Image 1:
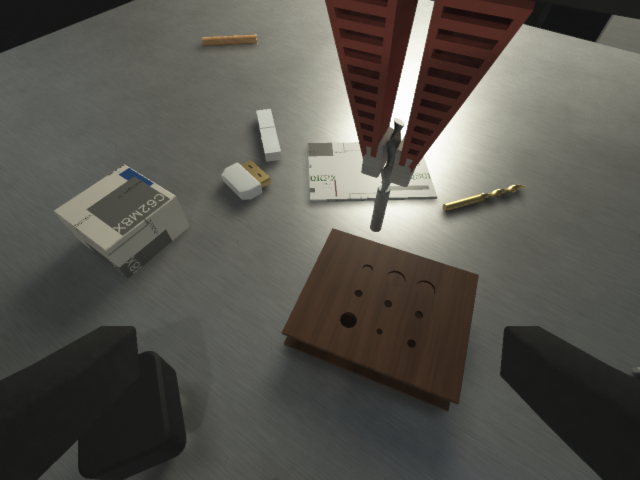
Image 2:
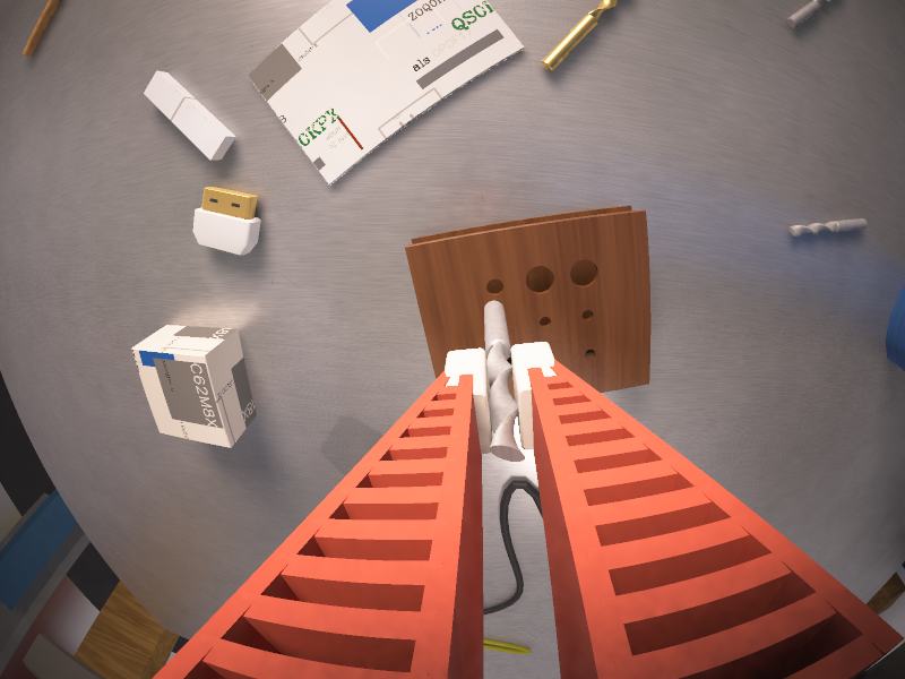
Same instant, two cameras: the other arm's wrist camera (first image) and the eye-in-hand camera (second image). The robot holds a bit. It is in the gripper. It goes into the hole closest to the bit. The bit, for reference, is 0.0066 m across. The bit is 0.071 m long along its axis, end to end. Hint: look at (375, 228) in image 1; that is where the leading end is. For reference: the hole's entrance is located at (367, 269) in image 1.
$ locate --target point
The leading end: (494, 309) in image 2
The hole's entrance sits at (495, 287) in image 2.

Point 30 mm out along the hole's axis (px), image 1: (373, 242)
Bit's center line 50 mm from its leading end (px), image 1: (390, 161)
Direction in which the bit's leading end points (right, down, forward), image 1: [-0.01, 0.59, 0.81]
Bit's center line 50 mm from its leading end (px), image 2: (501, 389)
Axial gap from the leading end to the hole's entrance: 37.9 mm
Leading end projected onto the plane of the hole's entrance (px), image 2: (490, 278)
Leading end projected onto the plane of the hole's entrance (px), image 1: (367, 263)

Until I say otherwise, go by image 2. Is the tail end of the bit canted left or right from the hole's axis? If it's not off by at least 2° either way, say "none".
none

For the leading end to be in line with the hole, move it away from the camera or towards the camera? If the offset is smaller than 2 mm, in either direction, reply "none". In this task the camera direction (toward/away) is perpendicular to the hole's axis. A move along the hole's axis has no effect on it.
Away

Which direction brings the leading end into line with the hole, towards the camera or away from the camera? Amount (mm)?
Away, 3.9 mm
